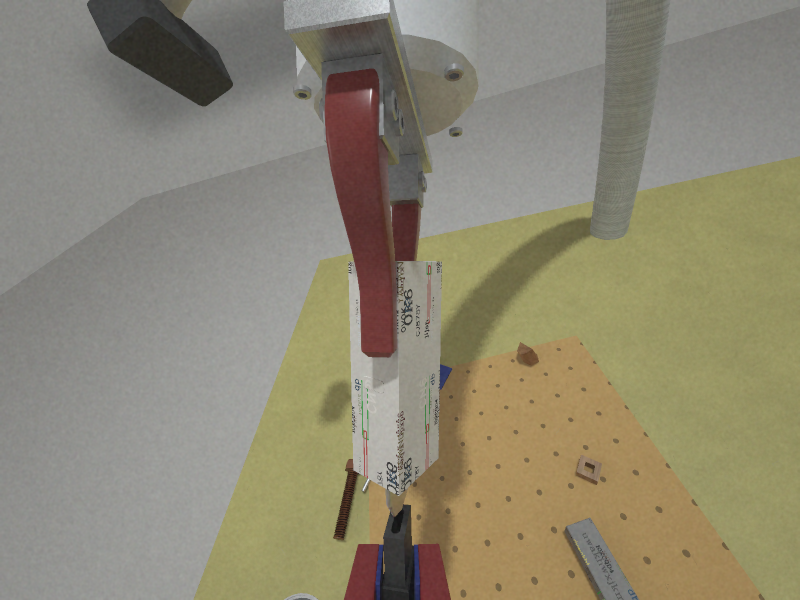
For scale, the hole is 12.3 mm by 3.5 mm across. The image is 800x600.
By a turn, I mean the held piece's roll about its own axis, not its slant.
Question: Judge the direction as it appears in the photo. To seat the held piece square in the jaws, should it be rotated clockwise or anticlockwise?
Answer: anticlockwise

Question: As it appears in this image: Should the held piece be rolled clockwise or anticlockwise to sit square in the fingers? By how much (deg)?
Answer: anticlockwise, 27°

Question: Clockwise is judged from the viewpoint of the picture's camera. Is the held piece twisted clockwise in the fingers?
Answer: yes

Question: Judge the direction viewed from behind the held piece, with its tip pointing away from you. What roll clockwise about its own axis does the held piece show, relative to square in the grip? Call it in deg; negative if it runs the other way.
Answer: 27
